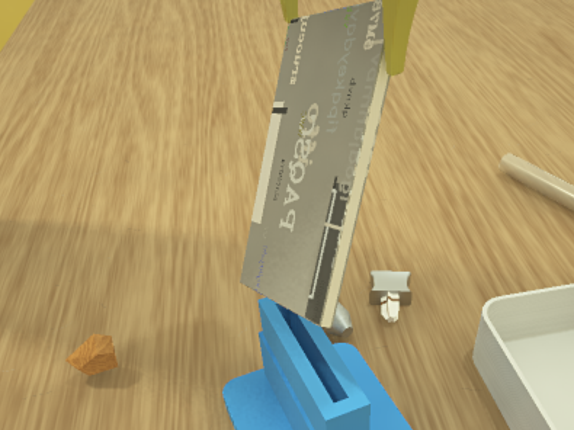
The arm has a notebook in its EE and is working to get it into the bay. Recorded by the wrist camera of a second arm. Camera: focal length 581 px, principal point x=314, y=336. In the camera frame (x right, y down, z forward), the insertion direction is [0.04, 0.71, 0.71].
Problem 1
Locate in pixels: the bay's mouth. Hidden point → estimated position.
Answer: x=309, y=346
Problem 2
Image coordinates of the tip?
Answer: x=281, y=302
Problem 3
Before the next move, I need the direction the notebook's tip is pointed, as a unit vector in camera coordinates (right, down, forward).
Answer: [-0.21, 0.95, 0.24]
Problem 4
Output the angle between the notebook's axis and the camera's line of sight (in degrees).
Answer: 79 deg
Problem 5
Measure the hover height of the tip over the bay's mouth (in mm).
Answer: 27 mm
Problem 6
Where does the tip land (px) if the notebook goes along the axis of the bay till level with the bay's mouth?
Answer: x=286, y=346
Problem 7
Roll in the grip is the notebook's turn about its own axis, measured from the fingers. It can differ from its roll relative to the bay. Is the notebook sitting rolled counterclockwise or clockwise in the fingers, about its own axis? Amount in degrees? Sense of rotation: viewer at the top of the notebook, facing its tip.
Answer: clockwise, 5 deg
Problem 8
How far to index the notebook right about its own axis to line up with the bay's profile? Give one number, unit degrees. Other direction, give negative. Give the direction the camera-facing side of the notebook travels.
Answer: -7
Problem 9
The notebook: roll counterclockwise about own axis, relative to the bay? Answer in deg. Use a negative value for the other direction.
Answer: 7
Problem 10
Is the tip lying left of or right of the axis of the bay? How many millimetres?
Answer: left, 11 mm
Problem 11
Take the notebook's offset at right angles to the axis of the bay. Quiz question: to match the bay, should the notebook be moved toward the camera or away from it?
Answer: Toward it
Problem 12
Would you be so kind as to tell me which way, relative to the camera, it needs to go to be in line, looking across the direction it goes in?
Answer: Toward the camera
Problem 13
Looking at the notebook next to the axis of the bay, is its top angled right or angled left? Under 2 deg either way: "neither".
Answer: right
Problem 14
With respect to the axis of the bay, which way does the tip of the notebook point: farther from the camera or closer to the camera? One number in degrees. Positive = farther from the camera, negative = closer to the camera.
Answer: -30
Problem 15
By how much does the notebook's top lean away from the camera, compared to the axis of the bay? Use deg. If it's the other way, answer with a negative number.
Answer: 30
